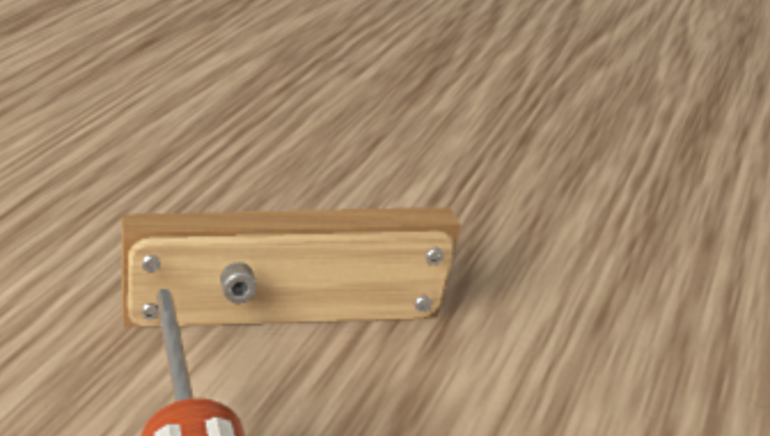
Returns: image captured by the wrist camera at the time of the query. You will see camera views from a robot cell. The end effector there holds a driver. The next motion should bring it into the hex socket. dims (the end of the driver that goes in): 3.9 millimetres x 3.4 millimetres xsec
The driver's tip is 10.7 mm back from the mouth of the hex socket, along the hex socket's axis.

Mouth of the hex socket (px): [240, 289]
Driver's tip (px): [164, 294]
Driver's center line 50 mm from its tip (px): [189, 427]
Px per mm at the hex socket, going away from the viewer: 3.6
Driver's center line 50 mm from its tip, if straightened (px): [188, 427]
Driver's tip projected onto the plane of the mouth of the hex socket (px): [159, 271]

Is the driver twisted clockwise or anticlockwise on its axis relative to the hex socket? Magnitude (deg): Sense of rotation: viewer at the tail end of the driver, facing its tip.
Can't tell exactly from this view: somewhere between 12 degrees clockwise and 26 degrees anticlockwise. A closer look or another angle would help.

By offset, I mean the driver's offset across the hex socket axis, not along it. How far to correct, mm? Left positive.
-18 mm

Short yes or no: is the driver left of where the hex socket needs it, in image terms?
Yes

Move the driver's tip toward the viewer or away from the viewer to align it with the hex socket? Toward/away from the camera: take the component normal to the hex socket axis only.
Away
